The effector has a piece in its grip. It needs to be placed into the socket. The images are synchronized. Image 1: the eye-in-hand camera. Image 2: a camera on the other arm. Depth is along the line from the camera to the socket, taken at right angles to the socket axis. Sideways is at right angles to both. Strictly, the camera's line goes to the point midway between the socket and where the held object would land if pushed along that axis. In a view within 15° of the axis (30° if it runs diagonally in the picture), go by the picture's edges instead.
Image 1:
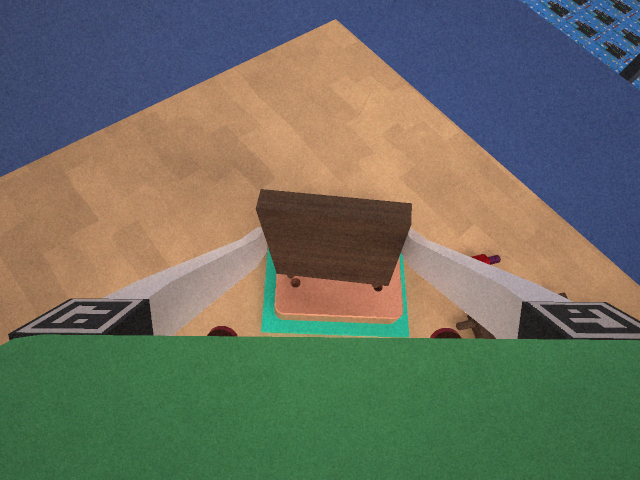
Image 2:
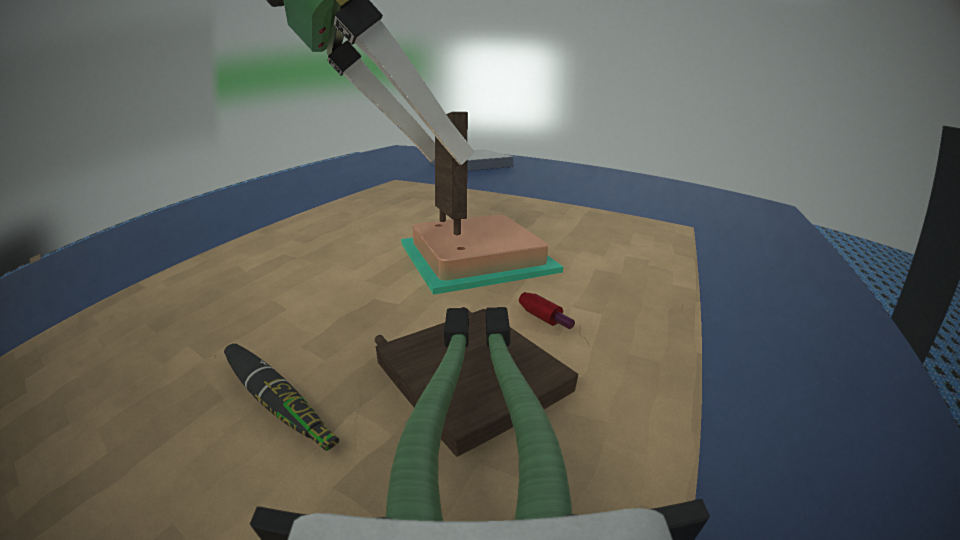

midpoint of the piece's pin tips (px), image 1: (332,279)
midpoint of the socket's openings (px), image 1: (337,284)
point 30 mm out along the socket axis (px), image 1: (345,266)
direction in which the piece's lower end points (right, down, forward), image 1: [0.02, 0.46, 0.89]
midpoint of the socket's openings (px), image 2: (449,236)
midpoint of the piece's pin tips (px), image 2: (449,227)
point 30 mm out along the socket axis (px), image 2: (449,193)
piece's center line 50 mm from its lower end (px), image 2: (449,154)
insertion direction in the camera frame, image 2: [-0.02, 0.91, 0.42]
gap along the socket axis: 4.9 mm
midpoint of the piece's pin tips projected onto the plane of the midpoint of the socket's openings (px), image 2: (449,234)
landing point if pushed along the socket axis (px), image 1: (331,282)
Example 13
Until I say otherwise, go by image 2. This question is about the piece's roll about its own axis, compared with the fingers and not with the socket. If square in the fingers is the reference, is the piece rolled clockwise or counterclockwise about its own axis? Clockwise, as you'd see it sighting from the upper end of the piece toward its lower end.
clockwise
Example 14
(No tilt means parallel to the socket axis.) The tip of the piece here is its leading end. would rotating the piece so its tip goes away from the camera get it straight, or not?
yes
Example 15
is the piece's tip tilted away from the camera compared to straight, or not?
no
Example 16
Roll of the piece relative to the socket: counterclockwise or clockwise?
clockwise
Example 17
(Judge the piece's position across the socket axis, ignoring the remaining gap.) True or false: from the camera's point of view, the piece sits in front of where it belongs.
False
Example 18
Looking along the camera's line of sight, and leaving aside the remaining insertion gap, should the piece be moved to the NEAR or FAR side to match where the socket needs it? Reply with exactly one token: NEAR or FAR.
NEAR
